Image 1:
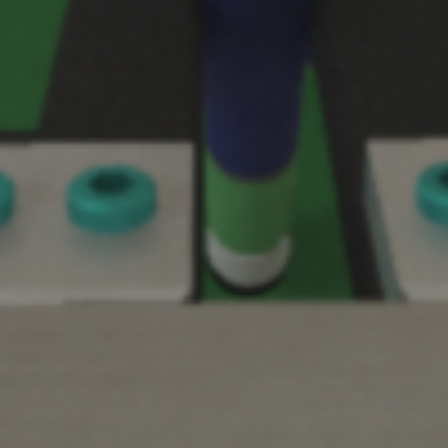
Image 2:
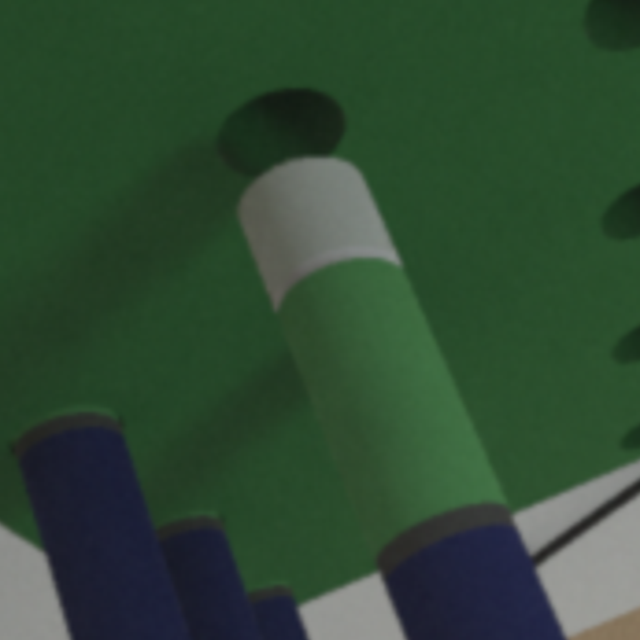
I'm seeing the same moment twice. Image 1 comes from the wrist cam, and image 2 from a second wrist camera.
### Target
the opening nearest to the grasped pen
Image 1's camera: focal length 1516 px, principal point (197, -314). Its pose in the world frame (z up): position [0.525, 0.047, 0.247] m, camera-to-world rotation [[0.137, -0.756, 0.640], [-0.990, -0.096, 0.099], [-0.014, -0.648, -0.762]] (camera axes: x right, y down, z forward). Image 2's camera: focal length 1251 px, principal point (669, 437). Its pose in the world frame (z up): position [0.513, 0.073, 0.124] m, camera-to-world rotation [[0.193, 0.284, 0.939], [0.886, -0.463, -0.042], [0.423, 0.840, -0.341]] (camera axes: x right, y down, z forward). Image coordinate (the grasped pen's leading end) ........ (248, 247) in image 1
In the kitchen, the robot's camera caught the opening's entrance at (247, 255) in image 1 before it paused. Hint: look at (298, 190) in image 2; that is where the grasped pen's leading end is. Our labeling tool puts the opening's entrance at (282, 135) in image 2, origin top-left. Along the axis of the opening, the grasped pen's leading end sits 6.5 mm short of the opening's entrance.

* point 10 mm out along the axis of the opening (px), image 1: (248, 225)
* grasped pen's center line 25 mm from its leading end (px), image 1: (251, 163)
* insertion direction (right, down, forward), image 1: [0.01, 0.65, 0.76]
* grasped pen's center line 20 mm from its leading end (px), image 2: (388, 405)
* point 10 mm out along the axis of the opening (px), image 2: (323, 232)
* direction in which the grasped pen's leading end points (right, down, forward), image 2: [-0.42, -0.84, 0.34]
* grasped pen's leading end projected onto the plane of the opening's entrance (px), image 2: (272, 127)
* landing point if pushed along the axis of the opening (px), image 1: (247, 266)
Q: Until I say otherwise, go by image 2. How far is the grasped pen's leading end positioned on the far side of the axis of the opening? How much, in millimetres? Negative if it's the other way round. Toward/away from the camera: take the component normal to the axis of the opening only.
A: -1
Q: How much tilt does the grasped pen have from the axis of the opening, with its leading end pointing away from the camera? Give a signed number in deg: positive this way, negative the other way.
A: 0.0
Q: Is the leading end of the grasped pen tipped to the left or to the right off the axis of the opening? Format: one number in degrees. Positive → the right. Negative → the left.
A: 0.0
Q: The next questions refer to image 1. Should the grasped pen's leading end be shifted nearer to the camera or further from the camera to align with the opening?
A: further
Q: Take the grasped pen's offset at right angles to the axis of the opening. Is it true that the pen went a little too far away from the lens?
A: No
